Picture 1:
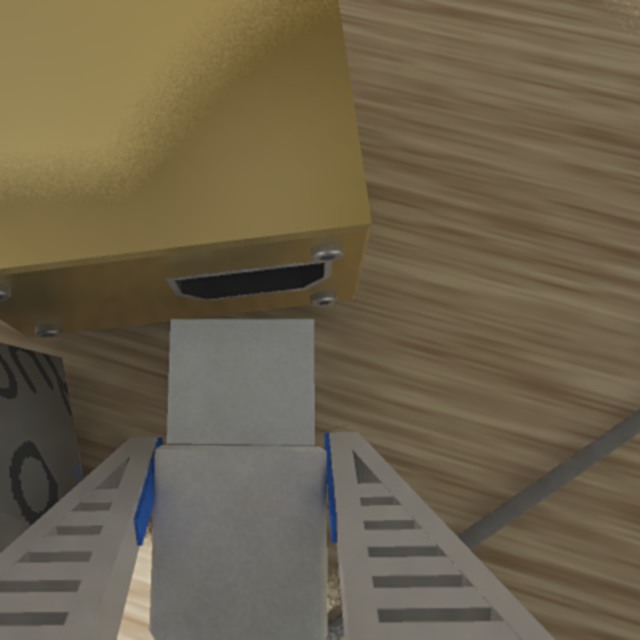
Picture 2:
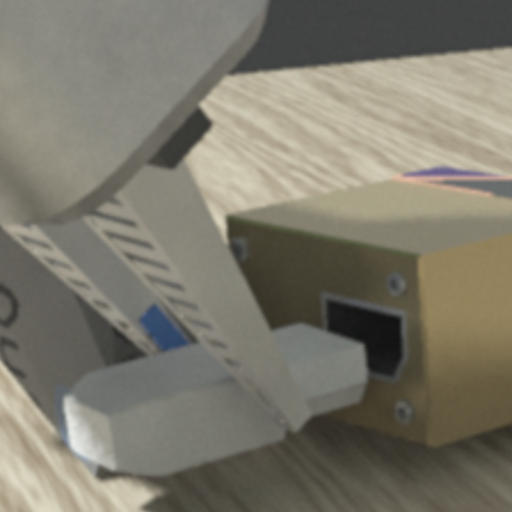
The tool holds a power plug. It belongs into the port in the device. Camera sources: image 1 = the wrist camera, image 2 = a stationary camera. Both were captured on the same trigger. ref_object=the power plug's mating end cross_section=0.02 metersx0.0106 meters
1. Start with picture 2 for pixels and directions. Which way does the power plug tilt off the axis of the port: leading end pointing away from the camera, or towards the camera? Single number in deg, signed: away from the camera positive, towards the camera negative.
-7

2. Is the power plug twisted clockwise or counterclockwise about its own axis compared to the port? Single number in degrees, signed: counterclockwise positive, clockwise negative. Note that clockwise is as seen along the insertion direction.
0

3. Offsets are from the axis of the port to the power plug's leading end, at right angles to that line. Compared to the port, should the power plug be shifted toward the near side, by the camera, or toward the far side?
Toward the near side, 2.9 mm.

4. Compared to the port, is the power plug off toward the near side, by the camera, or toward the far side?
Toward the far side, 2.9 mm.
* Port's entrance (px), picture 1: [252, 282]
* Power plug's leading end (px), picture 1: [244, 325]
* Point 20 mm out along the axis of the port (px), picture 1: [267, 422]
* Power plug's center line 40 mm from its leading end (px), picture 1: [240, 614]
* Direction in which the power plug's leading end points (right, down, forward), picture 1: [0.01, -0.98, 0.19]
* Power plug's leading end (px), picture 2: [336, 363]
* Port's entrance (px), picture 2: [364, 338]
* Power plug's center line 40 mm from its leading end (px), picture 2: [129, 422]
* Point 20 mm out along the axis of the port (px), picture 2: [272, 363]
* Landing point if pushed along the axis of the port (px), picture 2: [359, 356]
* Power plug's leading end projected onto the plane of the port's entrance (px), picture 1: [241, 291]

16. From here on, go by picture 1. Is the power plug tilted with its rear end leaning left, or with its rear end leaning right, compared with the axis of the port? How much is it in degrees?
Left, 7°

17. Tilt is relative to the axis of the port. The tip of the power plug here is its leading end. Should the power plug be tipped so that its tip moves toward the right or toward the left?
Its tip should move toward the left.
